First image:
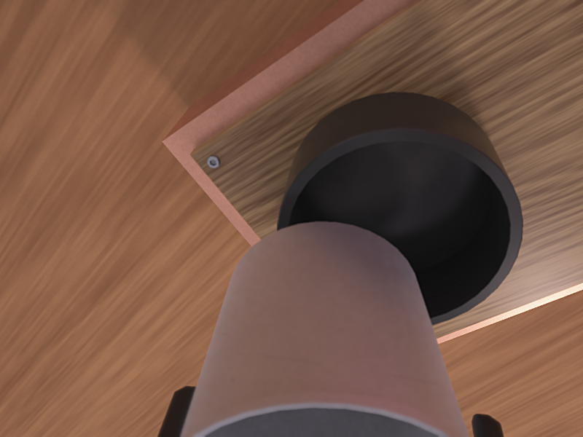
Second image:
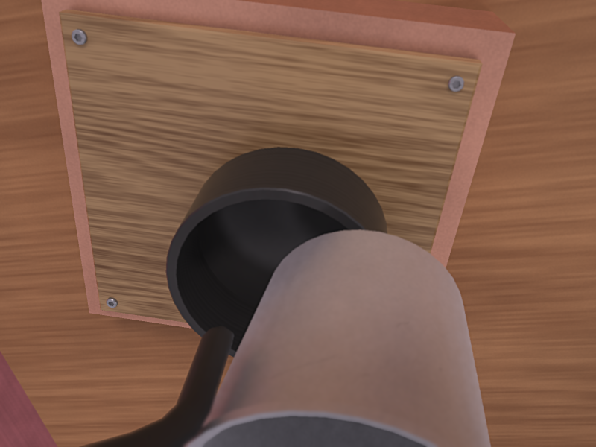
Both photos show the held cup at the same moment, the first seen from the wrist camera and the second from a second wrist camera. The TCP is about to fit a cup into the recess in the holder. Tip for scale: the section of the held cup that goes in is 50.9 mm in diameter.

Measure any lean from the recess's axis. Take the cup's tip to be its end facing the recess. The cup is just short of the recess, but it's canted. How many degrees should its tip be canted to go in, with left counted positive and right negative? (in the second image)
+4°
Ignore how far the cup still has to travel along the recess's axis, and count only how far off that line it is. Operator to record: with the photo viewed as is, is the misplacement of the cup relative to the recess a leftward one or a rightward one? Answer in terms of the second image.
Rightward
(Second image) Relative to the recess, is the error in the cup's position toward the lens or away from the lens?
Toward the lens
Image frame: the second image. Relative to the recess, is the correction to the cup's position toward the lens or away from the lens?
Away from the lens
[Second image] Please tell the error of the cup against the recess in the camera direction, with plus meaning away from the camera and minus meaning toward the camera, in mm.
-2.2 mm
